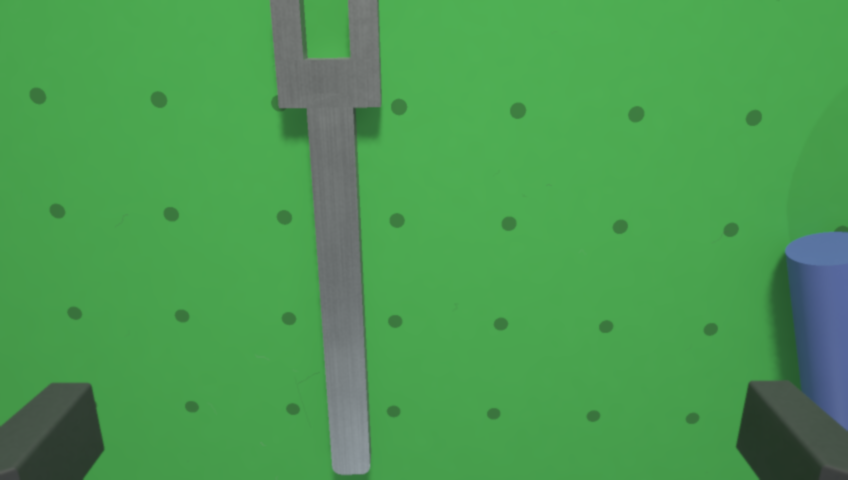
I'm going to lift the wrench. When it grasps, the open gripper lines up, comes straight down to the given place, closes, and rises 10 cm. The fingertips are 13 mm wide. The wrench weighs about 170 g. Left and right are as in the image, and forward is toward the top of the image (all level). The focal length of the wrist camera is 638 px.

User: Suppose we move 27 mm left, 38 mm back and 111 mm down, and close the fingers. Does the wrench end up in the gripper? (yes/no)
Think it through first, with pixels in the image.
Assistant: Open fingertips: (193, 319) and (492, 318)
Their height above the table: 5 mm
Way in: clear.
The fingers overlap it by 3 mm from their tips.
Width at the pads: 13 mm
Once gripped, the pads press on it head-on.
Weight: about 170 g
Center of mass: (339, 239), 29 mm horizontally from the middle of where it's gripped
The pads can hold that.
Answer: yes
